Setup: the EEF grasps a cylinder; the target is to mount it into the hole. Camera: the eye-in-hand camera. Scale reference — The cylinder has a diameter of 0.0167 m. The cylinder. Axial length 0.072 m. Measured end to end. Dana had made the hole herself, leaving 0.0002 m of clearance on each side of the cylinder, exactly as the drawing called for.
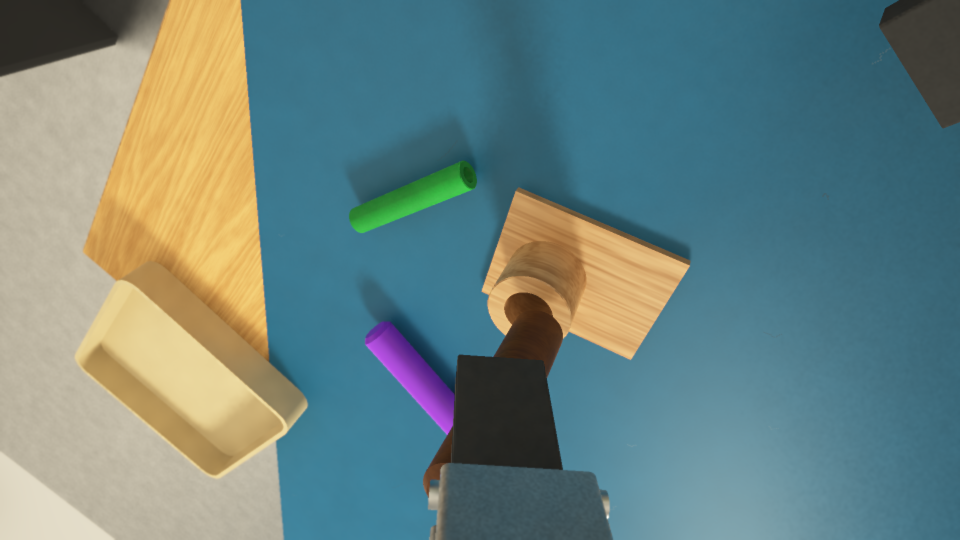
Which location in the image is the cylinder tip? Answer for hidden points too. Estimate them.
[538, 330]
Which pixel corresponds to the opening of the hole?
[528, 313]
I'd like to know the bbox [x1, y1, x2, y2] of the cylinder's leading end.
[519, 312, 558, 347]
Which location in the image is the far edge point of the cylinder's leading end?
[531, 344]
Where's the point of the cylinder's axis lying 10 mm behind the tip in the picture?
[530, 346]
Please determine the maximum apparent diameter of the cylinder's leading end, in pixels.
41
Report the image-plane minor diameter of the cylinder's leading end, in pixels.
33
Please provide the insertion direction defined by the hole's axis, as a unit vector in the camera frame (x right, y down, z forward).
[0.36, -0.53, 0.77]
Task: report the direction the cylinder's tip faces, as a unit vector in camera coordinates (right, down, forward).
[0.34, -0.42, 0.84]
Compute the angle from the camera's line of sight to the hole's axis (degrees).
41
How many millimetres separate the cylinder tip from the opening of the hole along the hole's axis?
6.4 mm
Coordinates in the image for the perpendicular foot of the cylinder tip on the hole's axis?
[522, 325]
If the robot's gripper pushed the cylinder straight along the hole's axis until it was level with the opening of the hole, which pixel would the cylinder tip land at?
[544, 318]
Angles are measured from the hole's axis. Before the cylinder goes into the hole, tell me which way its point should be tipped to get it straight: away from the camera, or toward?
Toward
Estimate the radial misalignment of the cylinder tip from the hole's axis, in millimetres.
5.6
